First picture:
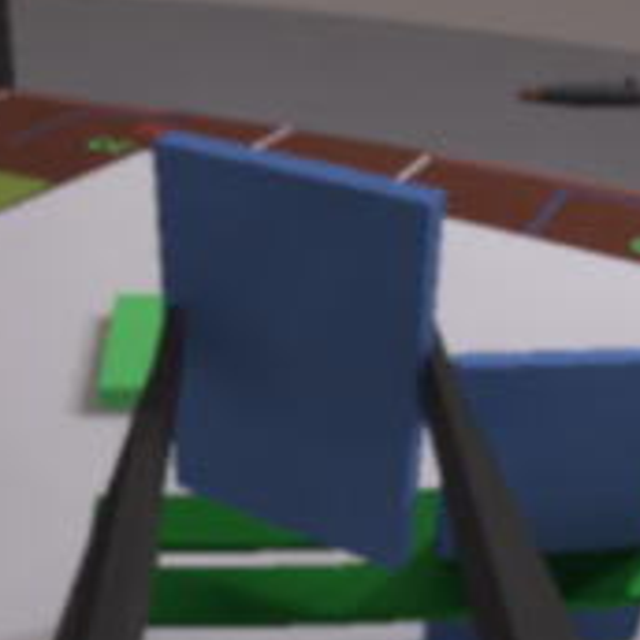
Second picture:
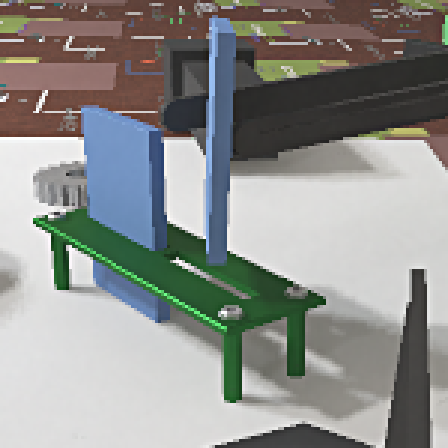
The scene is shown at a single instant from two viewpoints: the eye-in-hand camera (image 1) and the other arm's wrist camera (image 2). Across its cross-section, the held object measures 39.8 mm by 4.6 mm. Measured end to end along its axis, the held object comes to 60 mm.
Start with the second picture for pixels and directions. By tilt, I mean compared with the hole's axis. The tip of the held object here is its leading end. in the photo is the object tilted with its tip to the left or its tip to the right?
left
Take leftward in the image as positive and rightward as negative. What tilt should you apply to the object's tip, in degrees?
-3.4°
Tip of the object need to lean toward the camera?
No
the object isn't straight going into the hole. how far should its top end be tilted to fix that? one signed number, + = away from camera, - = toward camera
-2.1°
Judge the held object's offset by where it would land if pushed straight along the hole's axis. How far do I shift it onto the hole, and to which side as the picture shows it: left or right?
1.6 mm to the left
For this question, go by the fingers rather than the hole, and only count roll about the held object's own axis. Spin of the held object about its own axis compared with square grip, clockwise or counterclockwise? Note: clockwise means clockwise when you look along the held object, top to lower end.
Clockwise
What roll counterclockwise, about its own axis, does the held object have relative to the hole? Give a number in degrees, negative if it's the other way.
-32.1
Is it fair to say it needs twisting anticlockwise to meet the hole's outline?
Yes
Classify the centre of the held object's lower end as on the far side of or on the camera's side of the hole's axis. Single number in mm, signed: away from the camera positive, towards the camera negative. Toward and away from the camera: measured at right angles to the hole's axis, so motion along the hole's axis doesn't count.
2.1
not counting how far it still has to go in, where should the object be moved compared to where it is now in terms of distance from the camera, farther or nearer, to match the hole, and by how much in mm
nearer, 2.1 mm
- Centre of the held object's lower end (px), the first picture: (289, 520)
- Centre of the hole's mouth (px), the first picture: (282, 553)
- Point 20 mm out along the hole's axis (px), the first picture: (283, 453)
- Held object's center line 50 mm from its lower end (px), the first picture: (290, 232)
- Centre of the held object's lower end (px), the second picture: (214, 241)
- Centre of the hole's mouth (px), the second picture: (209, 273)
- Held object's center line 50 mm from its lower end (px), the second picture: (221, 61)
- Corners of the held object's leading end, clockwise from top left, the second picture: (203, 220), (219, 220), (226, 264), (207, 264)
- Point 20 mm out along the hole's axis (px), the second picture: (207, 206)
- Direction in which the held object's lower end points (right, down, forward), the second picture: [-0.10, 0.95, 0.30]
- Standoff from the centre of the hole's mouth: 9.0 mm
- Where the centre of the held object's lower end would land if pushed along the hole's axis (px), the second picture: (214, 270)
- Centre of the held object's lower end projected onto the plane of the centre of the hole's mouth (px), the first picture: (288, 563)
